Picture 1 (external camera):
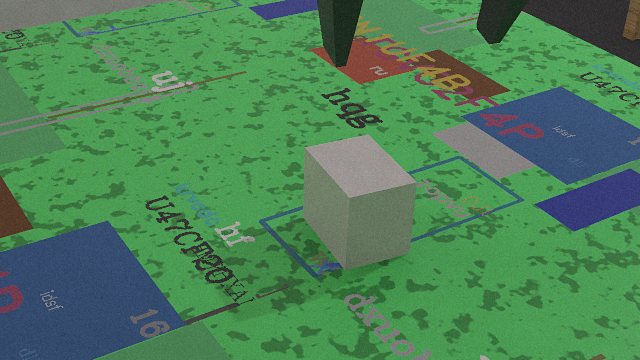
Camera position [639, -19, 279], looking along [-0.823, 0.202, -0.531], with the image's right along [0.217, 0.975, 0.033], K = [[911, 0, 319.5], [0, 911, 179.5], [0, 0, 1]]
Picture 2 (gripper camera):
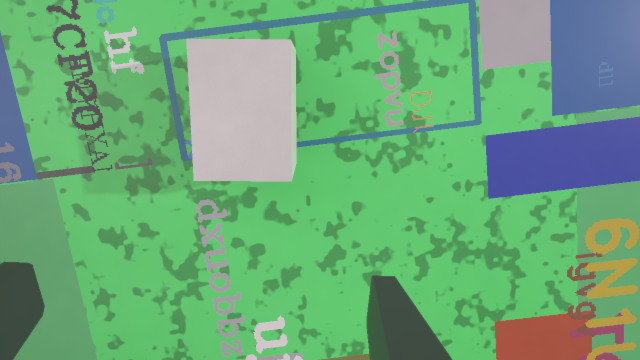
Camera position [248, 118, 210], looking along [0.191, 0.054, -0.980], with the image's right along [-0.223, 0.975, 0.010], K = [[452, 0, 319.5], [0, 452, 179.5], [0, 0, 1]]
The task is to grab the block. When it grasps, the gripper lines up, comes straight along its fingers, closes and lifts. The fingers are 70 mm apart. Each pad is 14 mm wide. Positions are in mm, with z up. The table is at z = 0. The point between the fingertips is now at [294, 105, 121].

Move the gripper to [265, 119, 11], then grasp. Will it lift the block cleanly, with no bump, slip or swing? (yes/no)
no

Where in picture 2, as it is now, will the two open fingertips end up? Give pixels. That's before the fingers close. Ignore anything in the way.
[228, 124] and [387, 131]

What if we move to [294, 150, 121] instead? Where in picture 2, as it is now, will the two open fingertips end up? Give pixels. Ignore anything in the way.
[250, 327] and [570, 338]

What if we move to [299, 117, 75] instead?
[165, 245] and [387, 253]

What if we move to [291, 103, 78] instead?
[118, 213] and [350, 222]

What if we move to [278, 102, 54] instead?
[151, 160] and [351, 168]

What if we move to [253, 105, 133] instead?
[21, 94] and [435, 112]

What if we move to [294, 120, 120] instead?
[115, 298] and [438, 310]
